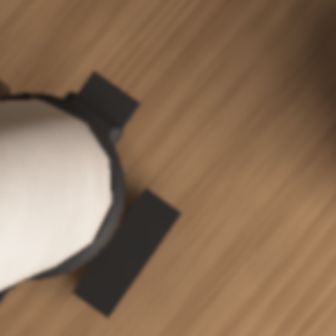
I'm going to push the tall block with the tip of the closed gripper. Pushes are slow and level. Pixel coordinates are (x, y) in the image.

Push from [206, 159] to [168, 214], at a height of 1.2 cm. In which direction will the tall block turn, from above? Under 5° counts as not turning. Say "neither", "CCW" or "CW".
neither
